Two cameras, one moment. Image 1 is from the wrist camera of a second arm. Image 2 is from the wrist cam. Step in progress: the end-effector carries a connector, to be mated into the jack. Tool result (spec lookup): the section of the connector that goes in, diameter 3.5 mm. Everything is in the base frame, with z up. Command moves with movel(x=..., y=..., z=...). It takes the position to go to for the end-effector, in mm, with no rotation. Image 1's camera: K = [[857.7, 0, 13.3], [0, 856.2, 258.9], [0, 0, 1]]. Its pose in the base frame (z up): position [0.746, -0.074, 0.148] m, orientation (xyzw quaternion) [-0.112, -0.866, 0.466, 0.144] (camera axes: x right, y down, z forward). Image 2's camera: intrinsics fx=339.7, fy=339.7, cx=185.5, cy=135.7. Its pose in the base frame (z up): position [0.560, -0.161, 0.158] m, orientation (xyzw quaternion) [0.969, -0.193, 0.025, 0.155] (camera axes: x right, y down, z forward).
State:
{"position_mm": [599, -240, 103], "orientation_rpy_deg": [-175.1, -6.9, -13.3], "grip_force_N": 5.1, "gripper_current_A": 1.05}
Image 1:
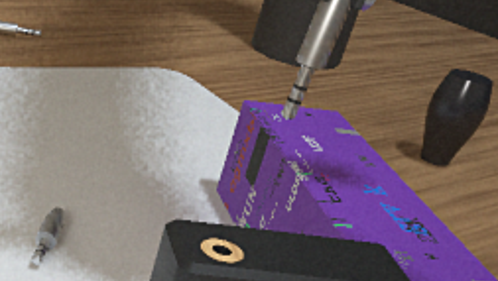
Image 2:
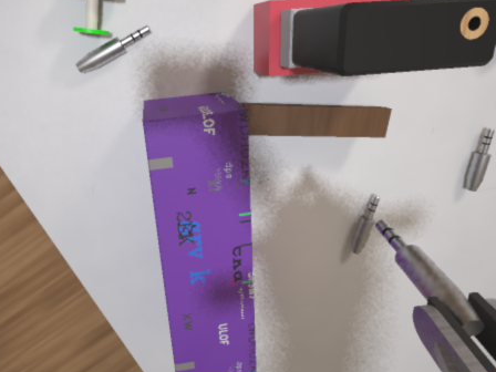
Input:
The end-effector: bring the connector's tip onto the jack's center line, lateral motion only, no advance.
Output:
movel(x=643, y=-195, z=103)

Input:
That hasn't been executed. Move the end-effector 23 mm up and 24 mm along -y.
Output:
movel(x=599, y=-264, z=126)

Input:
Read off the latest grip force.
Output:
5.1 N
